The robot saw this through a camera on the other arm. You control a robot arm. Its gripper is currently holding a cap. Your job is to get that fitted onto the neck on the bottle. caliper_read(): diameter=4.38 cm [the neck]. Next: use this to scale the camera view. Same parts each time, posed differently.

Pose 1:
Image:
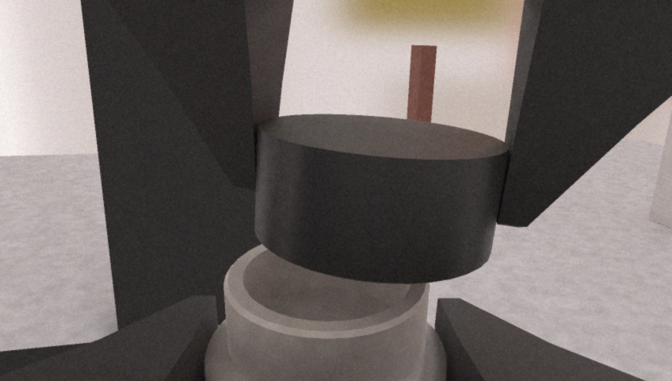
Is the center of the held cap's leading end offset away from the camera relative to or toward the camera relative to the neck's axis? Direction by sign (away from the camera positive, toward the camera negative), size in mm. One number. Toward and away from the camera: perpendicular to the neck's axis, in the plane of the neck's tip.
-0.1
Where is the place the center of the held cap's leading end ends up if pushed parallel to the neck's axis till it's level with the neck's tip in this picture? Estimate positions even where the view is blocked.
(369, 274)

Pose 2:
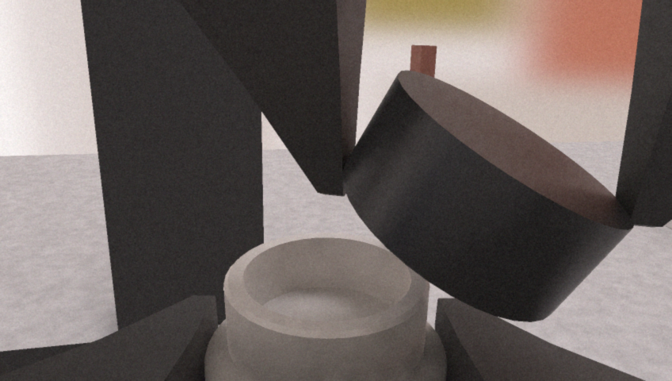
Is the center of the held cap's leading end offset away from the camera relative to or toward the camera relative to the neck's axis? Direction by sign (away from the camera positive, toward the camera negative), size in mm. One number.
-1.8
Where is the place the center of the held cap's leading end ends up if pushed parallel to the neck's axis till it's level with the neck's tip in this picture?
(441, 285)

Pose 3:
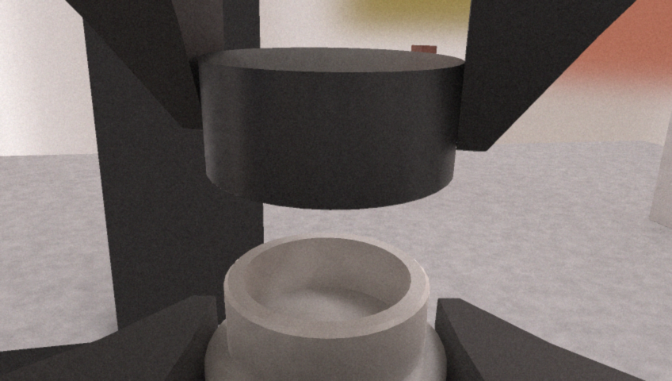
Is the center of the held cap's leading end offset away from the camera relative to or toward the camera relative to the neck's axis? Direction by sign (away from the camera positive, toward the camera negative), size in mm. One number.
-0.1
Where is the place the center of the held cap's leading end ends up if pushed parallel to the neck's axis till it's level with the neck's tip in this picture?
(328, 273)

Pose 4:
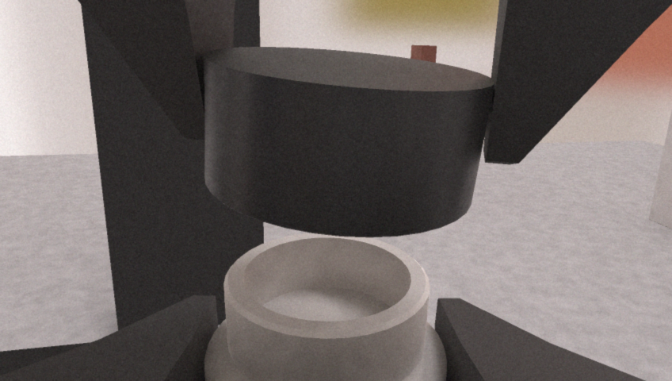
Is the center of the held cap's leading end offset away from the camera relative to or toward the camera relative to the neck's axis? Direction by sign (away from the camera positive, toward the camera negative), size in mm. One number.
-7.9
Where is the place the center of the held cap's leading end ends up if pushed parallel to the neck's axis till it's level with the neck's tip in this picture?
(336, 292)
